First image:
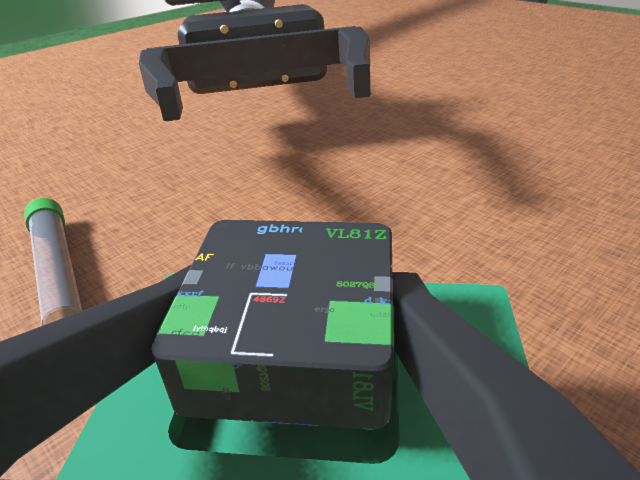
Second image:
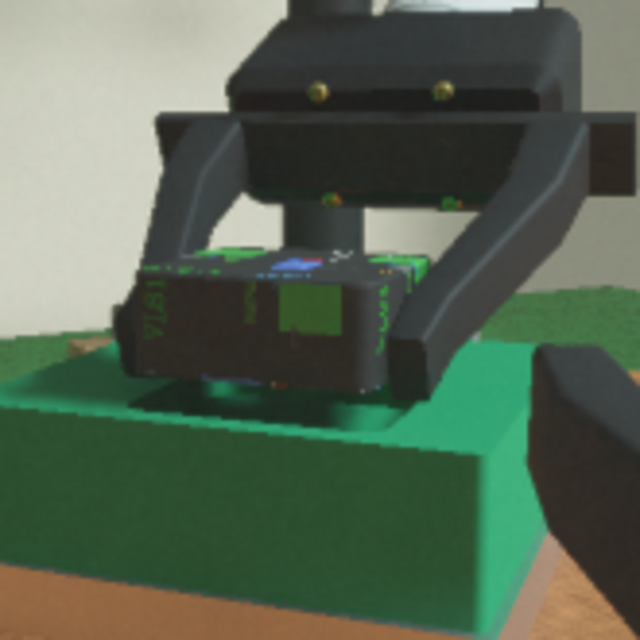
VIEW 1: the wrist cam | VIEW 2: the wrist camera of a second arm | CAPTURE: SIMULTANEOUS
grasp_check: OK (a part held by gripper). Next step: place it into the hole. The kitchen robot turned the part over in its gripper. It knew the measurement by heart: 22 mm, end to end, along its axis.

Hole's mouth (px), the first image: (294, 360)
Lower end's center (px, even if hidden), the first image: (293, 339)
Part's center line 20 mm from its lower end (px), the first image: (287, 285)
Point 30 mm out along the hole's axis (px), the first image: (285, 280)
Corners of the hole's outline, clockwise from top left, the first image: (222, 288), (395, 295), (400, 466), (160, 447)
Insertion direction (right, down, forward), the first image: [0.05, 0.80, 0.59]
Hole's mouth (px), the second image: (290, 392)
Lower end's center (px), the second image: (288, 361)
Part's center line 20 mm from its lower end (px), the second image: (289, 271)
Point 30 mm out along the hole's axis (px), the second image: (291, 258)
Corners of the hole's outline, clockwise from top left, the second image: (115, 408), (219, 358), (446, 377), (382, 435)
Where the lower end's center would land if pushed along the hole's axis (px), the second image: (288, 393)
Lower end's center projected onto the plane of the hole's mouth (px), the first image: (295, 357)
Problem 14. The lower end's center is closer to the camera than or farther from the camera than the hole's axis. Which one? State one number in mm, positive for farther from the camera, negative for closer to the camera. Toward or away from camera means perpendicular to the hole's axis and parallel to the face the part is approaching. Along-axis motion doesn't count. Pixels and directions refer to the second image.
-1
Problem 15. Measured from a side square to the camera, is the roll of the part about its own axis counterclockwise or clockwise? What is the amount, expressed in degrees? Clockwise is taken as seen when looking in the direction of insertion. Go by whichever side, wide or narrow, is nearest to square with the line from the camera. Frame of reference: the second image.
Clockwise, 19°
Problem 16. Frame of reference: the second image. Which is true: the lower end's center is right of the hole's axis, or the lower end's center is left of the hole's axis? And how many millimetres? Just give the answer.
0 mm
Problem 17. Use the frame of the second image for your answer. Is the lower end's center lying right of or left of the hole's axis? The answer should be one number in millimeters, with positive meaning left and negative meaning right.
0
